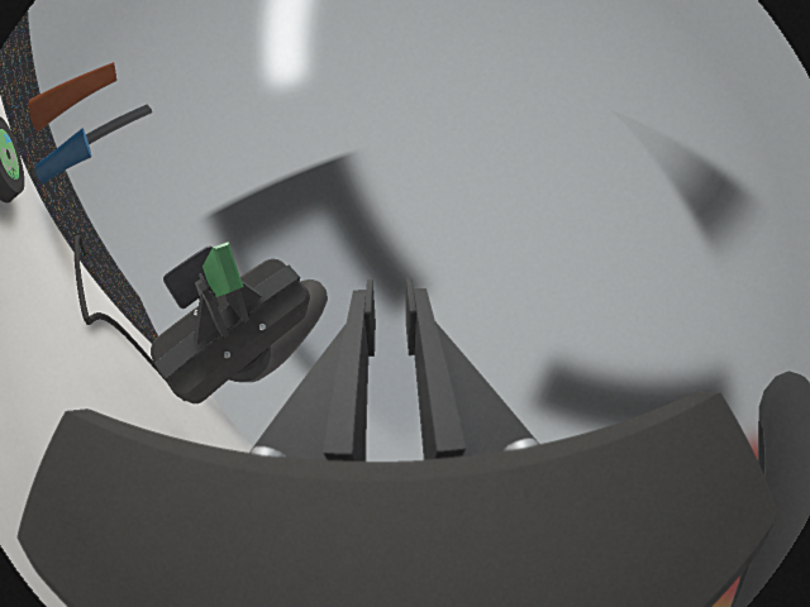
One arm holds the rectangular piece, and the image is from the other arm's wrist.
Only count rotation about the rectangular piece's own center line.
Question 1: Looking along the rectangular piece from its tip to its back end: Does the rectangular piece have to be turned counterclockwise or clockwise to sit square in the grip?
counterclockwise

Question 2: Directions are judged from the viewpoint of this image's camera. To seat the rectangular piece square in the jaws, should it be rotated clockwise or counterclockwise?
counterclockwise
